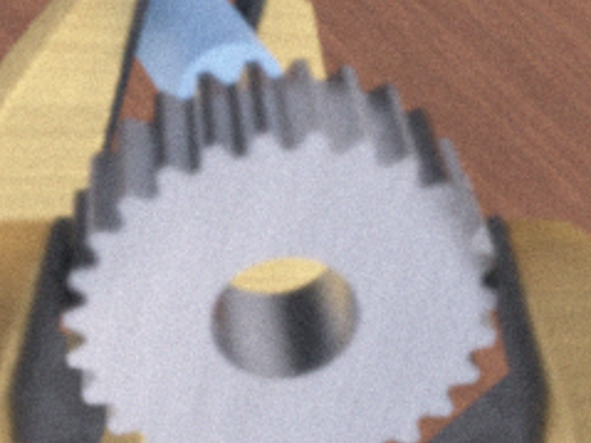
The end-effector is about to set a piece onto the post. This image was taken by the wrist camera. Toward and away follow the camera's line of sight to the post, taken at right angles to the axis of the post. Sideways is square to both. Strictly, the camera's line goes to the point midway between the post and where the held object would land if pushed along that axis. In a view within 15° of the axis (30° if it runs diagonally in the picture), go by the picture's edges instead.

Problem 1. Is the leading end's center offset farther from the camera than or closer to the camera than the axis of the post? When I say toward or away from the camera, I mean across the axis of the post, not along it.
Closer
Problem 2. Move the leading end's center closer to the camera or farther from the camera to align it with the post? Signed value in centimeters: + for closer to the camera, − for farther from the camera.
-0.34
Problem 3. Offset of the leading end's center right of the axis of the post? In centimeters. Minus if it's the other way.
-0.47
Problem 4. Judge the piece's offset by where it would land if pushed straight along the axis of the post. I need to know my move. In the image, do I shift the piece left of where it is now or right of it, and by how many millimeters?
Right of it, 4.7 mm
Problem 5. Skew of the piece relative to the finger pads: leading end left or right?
Left
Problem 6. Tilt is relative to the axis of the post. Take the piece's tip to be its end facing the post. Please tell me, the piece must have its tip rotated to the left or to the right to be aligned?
To the left.
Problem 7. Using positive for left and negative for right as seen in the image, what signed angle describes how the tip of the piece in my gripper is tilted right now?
-14°
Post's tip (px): (230, 94)
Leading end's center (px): (272, 235)
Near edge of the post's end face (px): (203, 54)
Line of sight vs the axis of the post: 33°
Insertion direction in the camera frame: [-0.36, -0.36, 0.86]
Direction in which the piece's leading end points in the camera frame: [-0.11, -0.43, 0.90]
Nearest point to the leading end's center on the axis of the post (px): (329, 229)
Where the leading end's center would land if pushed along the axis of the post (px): (180, 98)
